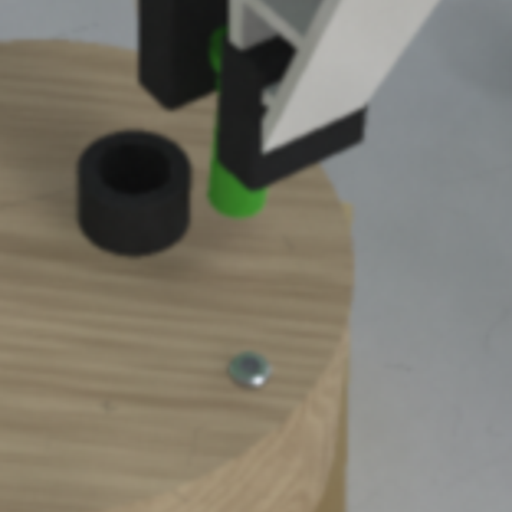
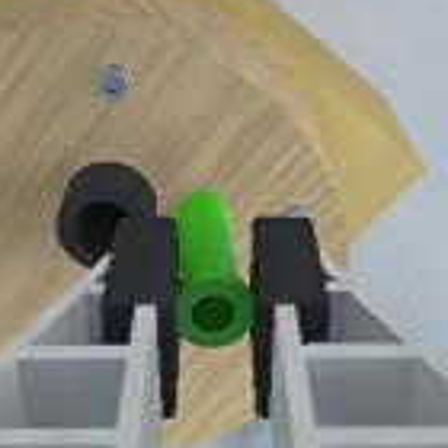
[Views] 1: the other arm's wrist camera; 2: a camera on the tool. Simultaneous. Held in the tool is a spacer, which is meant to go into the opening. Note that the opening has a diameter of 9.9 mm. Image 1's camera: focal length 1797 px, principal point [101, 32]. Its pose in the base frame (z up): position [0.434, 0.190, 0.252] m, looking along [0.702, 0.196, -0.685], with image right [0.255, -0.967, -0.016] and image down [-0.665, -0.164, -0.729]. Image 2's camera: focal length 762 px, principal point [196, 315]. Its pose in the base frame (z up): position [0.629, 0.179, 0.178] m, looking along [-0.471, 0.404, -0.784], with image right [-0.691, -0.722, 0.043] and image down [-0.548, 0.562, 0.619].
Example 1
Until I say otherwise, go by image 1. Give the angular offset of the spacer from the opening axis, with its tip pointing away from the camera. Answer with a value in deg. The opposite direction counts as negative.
3
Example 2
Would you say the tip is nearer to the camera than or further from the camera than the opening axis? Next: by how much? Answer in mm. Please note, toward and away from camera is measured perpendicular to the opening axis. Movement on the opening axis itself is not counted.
nearer, 9.3 mm
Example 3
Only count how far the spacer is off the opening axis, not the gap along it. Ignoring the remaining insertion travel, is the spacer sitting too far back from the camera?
No.
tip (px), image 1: [236, 196]
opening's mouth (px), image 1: [134, 166]
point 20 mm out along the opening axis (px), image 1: [134, 49]
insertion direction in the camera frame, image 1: [0.01, 0.78, 0.63]
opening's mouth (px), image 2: [104, 231]
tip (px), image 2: [202, 212]
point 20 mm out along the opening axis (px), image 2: [87, 305]
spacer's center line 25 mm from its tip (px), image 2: [213, 310]
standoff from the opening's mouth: 4.2 mm
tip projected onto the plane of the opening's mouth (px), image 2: [202, 199]
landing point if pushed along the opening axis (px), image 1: [235, 219]
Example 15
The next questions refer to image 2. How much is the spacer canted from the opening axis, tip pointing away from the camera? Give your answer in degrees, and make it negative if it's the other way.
1
